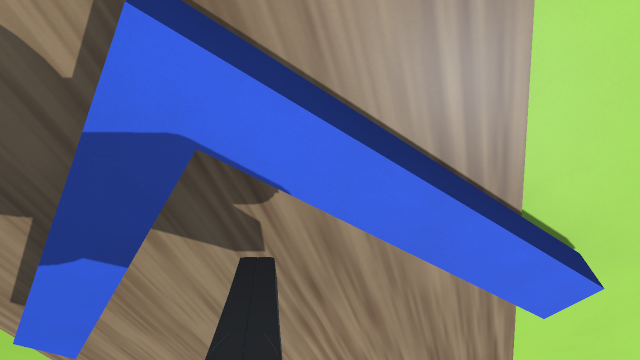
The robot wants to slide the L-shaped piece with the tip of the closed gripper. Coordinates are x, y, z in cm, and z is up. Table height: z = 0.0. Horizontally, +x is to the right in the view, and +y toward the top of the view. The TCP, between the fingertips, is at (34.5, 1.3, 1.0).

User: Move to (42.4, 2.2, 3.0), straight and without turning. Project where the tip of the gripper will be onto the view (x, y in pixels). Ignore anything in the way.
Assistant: (519, 300)

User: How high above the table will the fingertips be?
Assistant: 3.0 cm

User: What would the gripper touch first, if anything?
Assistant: Nothing
